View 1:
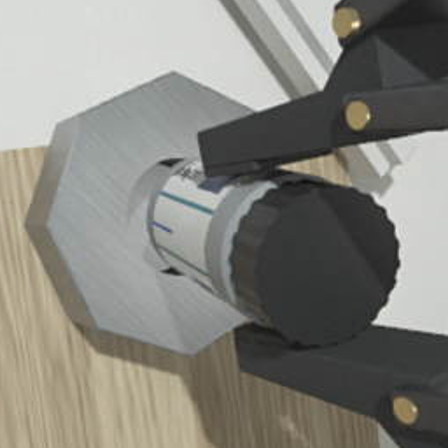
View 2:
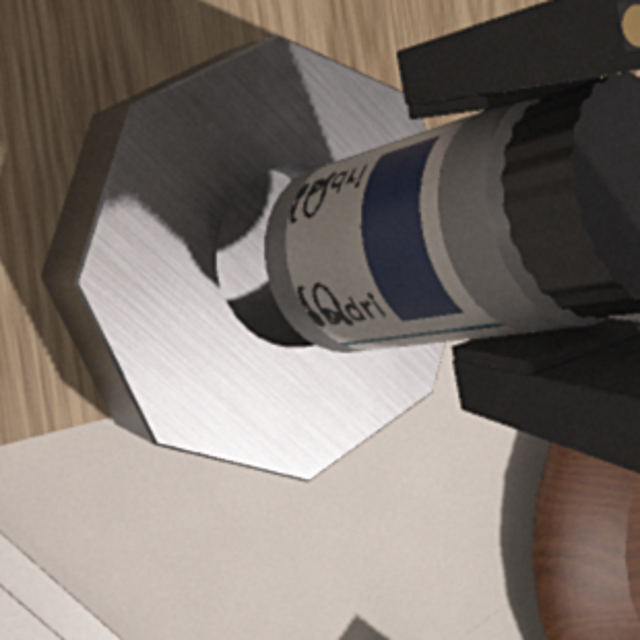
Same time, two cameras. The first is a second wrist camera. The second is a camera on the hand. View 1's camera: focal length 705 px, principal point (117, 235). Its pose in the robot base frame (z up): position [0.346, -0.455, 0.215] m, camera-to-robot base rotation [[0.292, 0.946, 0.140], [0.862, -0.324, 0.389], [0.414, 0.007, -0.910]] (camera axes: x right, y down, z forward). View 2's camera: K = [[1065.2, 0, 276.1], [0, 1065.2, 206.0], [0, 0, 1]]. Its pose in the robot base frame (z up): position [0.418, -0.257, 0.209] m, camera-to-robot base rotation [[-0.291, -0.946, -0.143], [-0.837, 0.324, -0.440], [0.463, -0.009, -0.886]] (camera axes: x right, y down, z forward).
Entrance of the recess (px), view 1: (179, 216)
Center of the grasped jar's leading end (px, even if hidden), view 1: (201, 214)
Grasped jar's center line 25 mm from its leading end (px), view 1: (236, 229)
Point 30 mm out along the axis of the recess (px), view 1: (234, 214)
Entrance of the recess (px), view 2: (300, 256)
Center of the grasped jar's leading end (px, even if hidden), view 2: (333, 260)
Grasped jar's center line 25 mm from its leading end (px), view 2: (426, 239)
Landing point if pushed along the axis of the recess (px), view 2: (300, 258)
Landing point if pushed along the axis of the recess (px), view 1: (179, 215)
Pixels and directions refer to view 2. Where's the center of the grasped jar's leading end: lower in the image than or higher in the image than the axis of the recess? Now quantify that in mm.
0 mm
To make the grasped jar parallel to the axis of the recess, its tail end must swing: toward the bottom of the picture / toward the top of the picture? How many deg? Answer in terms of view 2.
Down, 11°
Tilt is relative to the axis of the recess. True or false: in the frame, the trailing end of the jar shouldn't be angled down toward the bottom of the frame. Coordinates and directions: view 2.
False
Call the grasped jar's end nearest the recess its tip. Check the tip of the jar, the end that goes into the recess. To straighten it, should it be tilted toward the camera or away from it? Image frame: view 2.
Away from it
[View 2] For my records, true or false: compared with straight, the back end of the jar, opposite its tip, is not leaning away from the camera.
False
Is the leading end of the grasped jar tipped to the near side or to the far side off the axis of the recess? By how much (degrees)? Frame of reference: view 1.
Far side, 9°
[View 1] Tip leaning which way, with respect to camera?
Away from the camera.
